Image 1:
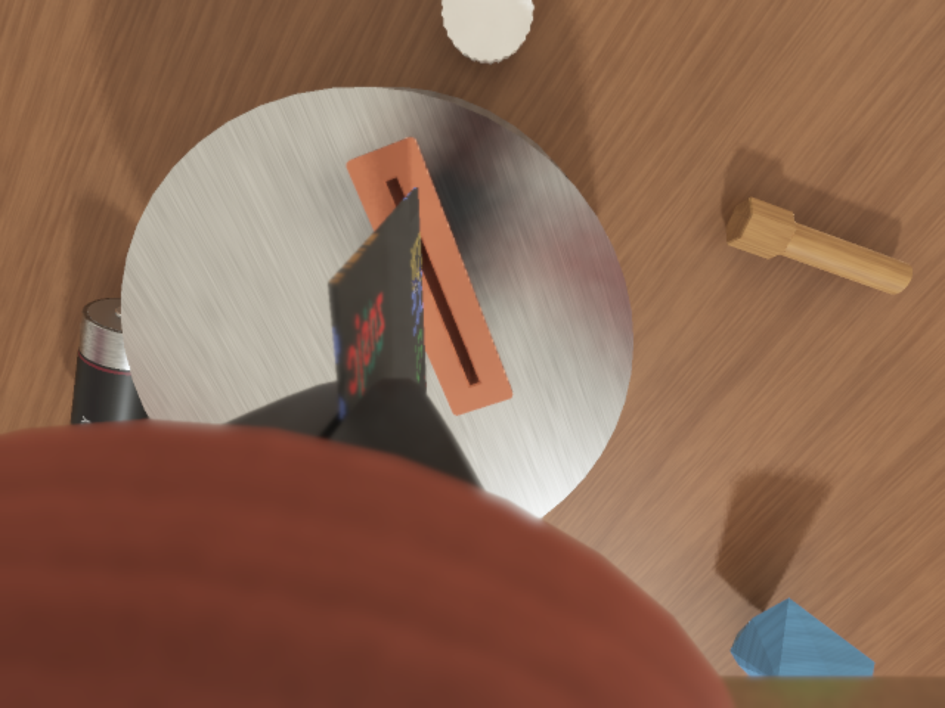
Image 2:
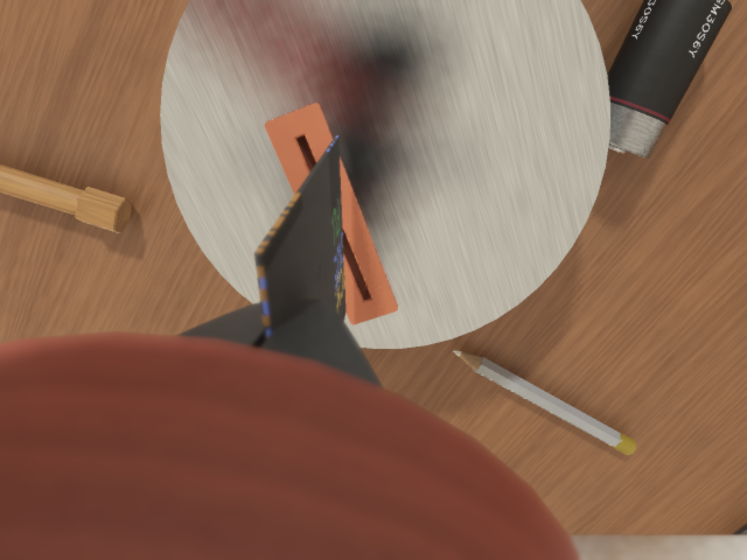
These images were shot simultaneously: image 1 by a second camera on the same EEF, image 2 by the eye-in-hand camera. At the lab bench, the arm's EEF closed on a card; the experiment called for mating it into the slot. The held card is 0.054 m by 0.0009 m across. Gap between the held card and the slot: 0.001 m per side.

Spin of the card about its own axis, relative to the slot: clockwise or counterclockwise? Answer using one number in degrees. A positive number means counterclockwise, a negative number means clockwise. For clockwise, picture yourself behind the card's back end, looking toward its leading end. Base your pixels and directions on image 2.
-20
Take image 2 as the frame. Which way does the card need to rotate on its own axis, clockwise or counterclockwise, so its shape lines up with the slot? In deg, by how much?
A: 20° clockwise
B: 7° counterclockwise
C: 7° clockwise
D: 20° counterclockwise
D
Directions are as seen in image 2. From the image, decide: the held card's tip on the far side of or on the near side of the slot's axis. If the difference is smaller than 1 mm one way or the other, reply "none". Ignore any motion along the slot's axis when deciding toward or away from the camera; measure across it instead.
near side
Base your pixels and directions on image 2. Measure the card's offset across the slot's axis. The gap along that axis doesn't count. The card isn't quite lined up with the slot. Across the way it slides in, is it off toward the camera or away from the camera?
toward
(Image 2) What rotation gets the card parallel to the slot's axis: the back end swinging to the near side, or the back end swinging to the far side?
near side
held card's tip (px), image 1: (421, 305)
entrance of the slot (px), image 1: (435, 288)
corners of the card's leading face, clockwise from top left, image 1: (414, 193), (418, 193), (427, 404), (423, 404)
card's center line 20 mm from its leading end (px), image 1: (413, 332)
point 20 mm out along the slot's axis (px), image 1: (428, 315)
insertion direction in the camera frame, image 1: [0.00, -0.40, 0.92]
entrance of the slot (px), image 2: (336, 223)
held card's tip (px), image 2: (341, 230)
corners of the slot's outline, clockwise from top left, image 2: (295, 138), (304, 135), (371, 298), (363, 301)
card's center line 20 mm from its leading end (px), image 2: (333, 255)
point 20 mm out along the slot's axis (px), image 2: (329, 244)
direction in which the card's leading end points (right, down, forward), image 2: [0.02, -0.43, 0.90]
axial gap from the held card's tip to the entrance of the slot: 10 mm
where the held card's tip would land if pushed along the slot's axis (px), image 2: (344, 220)
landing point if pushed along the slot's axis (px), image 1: (425, 292)
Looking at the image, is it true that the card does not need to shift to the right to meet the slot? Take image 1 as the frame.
No
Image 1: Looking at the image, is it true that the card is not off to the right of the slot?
Yes
